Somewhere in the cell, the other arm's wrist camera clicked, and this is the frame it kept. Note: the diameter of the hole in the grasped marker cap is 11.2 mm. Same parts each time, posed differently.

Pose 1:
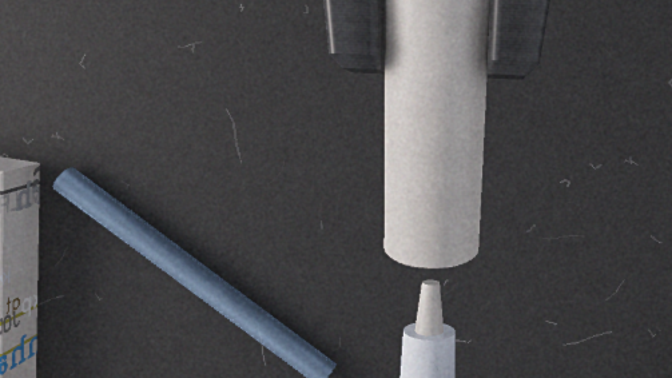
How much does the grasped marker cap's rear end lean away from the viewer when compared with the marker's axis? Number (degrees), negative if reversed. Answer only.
-9

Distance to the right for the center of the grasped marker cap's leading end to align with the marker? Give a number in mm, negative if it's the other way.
0.1

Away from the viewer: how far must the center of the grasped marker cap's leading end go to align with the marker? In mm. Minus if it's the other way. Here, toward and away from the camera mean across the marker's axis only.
11.5

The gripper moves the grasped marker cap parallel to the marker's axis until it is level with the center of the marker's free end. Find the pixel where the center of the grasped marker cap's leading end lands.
(429, 303)

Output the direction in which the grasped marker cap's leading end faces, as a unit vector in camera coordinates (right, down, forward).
[-0.04, 0.94, 0.35]

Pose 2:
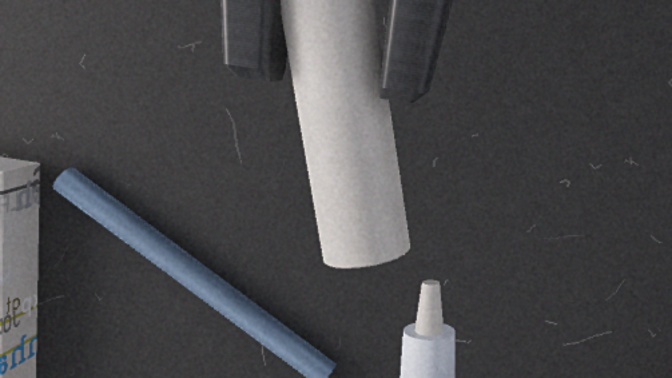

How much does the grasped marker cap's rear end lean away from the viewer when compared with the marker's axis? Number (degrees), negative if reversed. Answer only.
-1

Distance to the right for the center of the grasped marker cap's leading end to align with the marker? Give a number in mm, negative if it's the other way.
11.0

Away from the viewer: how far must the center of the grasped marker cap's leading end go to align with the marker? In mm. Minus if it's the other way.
1.3

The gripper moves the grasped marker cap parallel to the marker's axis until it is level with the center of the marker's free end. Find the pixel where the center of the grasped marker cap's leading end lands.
(366, 283)

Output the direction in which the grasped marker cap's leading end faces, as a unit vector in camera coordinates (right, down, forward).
[0.13, 0.97, 0.21]

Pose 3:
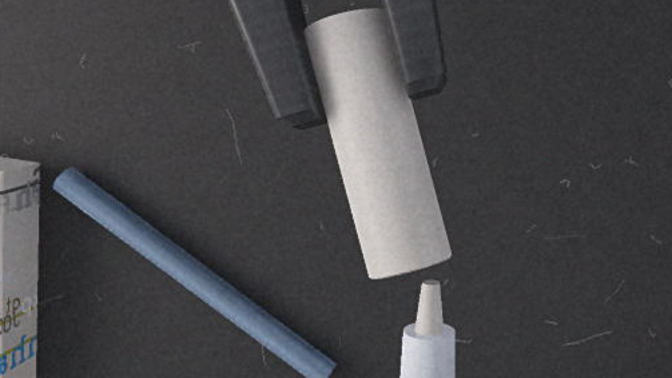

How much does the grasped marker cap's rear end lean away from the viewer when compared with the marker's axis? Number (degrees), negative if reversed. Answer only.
10

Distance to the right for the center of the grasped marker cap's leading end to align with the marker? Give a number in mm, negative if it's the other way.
3.5

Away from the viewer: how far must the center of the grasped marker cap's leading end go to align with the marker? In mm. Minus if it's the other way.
-0.4

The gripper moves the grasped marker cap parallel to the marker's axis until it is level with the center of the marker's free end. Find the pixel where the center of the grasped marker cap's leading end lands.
(410, 281)

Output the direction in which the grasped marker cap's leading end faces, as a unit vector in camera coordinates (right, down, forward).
[0.26, 0.97, 0.02]

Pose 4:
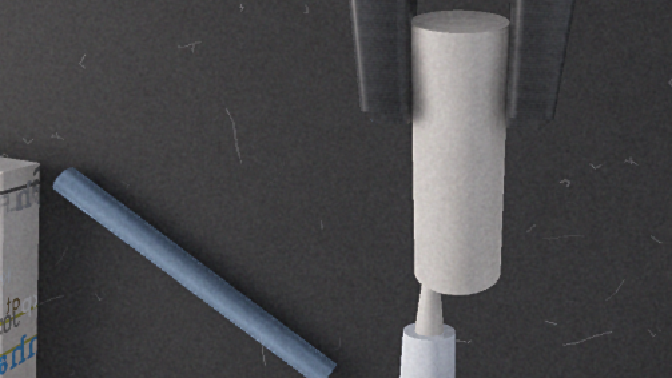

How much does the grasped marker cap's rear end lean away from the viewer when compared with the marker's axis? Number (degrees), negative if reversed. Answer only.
-15

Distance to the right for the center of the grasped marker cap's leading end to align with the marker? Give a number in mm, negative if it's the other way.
-4.6

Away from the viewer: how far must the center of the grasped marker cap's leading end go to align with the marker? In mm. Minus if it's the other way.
0.1

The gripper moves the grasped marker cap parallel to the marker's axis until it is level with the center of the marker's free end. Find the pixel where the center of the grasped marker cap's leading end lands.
(457, 283)

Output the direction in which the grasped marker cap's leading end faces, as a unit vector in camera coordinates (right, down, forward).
[-0.01, 0.90, 0.43]

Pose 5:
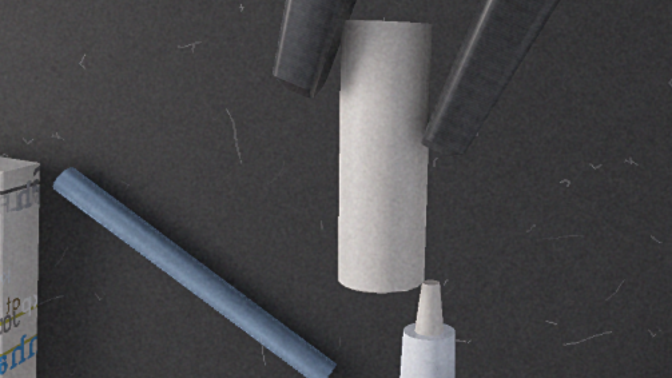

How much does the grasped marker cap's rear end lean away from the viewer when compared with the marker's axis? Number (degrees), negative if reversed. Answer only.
0

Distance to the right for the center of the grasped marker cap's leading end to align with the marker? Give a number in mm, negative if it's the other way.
8.6

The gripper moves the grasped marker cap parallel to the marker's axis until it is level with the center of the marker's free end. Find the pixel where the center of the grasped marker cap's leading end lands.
(381, 281)

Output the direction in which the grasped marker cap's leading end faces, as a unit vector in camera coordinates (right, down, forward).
[-0.04, 0.98, 0.19]

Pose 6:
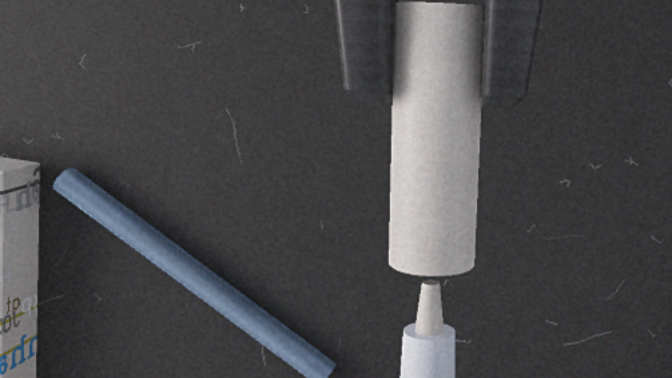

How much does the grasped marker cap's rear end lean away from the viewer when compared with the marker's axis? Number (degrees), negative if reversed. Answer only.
0

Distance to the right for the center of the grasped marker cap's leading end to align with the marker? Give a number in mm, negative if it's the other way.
0.0

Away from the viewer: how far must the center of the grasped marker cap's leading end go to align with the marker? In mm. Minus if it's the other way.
0.0

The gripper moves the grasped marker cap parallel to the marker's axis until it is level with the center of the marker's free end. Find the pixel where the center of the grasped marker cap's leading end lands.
(430, 282)

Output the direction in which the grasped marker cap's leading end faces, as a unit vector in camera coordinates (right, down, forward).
[-0.04, 0.98, 0.19]
